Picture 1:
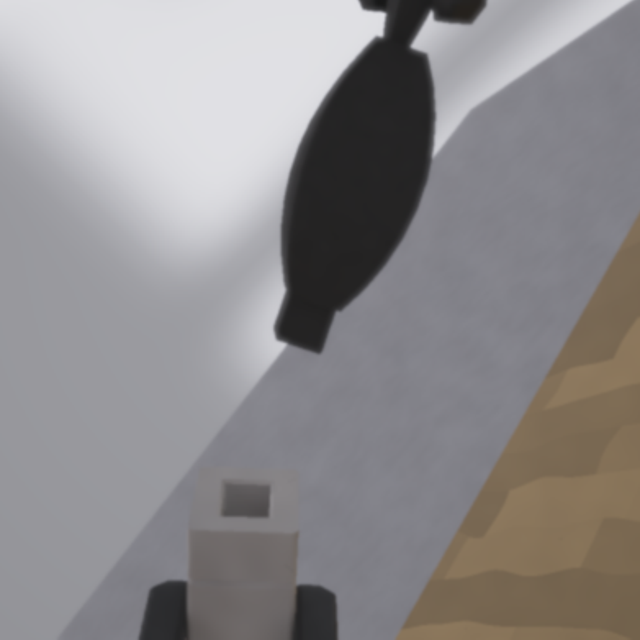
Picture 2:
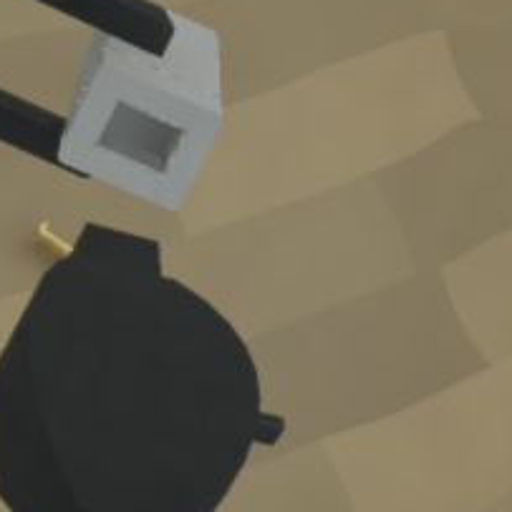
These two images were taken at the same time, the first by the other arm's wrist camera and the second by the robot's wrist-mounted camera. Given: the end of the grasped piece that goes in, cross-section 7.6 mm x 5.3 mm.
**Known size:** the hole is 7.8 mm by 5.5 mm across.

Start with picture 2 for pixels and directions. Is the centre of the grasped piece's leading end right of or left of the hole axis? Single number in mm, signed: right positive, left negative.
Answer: -1.6

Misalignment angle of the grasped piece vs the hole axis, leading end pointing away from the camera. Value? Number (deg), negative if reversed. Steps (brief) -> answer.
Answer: If it were straight, the grasped piece would be seen about 24° from end-on
It's seen about 44° from end-on
Its rear end leans 44 - 24 = 20° away from the camera, so its leading end points towards the camera
Final answer: -20

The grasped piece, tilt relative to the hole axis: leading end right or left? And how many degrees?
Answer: Left, 6 degrees

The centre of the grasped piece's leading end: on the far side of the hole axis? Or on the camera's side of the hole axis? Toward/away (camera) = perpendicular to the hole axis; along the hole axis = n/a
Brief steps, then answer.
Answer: Picture 2: leading end at (112, 249), hole at (140, 138)
Picture 1: leading end at (295, 341), hole at (246, 497)
Let g be the gap along the axis, d the offset away from picture 2's camera, and s the offset to the right in picture 2
s ≈ -1.6 mm
In picture 2 it looks 11.0 mm out along the axis: 0.33 g + 0.94 d + 0.01 s = 11.0
In picture 1 it looks 16.9 mm out along the axis: 0.87 g + 0.14 d + 0.47 s = 16.9
Solving: g = 19.5 mm, d = 4.9 mm
Final answer: Far side

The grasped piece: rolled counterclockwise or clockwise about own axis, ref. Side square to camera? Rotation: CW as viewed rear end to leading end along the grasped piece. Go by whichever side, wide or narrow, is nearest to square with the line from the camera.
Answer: Clockwise
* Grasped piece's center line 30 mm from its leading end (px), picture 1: (382, 85)
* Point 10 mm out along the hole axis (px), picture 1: (248, 419)
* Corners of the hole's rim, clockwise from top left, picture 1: (225, 480), (271, 482), (269, 516), (220, 514)
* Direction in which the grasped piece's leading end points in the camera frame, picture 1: [-0.32, 0.95, 0.04]
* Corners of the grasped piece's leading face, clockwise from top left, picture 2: (86, 220), (159, 240), (137, 276), (65, 257)
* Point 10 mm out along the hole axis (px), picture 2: (137, 170)
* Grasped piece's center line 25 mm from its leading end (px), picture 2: (120, 452)
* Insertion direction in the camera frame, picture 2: [-0.04, -0.30, 0.95]
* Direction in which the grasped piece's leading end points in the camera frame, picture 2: [-0.10, -0.61, 0.78]
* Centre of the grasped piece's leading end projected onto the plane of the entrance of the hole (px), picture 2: (121, 177)
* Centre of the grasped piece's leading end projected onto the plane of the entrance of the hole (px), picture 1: (289, 499)
